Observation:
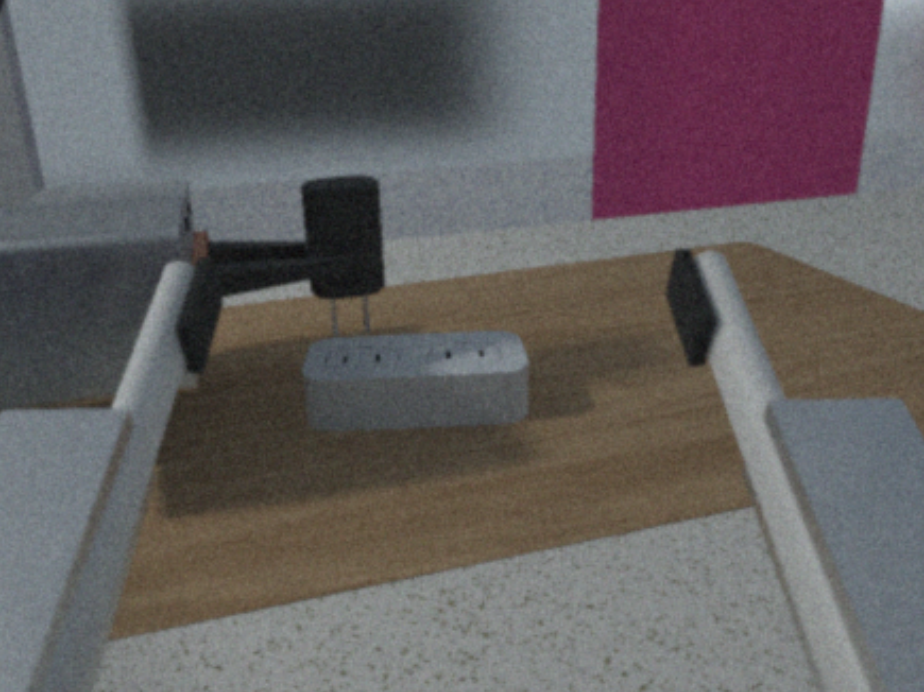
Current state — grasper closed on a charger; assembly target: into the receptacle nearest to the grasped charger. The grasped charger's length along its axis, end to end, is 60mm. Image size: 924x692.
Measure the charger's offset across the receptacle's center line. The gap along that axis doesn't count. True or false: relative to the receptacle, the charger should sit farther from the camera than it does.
False
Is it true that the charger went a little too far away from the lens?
Yes
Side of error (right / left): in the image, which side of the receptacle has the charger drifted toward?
Left
